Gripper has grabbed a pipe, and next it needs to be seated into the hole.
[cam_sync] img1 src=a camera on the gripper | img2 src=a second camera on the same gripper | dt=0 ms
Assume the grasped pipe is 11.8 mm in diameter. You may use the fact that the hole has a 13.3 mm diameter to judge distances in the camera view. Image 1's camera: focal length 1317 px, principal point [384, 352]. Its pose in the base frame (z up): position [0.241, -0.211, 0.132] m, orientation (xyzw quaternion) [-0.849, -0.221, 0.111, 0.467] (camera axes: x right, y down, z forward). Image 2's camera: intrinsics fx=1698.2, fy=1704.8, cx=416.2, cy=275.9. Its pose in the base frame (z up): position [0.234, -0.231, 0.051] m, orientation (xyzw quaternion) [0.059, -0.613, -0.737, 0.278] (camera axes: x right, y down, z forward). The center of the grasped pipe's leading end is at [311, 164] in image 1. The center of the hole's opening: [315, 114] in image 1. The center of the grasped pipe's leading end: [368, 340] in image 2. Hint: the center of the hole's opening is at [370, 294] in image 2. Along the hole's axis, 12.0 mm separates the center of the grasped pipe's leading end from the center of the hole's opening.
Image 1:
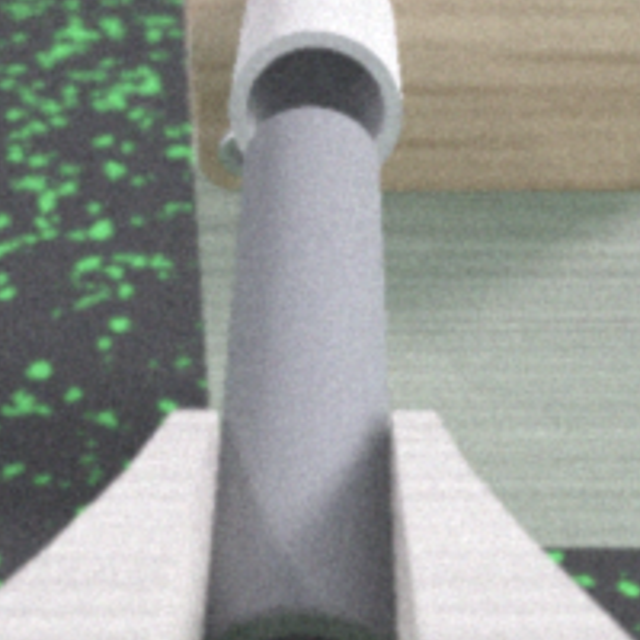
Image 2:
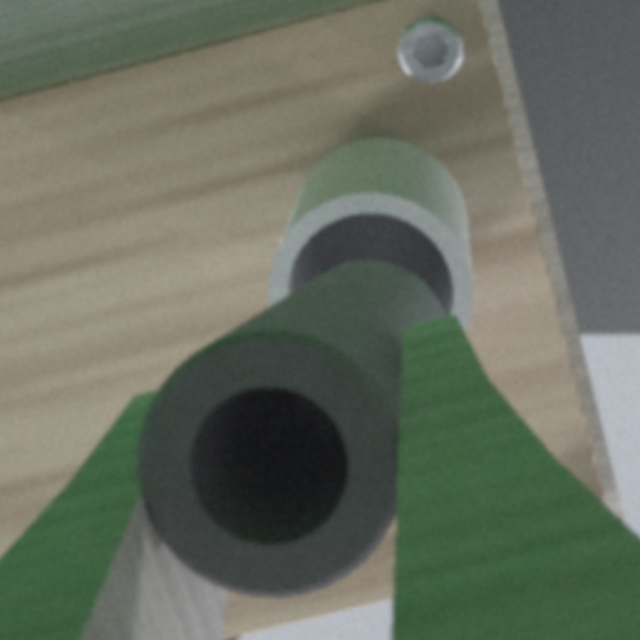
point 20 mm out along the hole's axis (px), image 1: [312, 208]
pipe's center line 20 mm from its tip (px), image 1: [307, 319]
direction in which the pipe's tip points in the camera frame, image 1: [-0.03, -0.69, 0.72]
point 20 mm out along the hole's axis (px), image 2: [360, 371]
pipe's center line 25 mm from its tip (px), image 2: [332, 386]
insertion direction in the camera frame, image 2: [0.01, -0.25, 0.97]
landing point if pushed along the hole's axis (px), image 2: [374, 296]
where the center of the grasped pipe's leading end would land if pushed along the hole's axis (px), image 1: [313, 111]
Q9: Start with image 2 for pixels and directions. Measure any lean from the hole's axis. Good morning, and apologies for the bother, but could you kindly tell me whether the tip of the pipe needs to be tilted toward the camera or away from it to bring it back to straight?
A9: Toward
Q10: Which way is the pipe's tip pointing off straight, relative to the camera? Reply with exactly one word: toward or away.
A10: away
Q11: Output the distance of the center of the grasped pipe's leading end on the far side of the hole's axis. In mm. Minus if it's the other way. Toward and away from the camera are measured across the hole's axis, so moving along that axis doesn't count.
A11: +0.2
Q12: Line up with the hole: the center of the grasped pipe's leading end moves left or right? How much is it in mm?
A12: 0.3 mm left
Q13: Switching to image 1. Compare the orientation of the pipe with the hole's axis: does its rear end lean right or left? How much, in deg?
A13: 1 degree right
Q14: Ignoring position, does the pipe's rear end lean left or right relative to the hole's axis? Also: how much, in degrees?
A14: 1 degree right
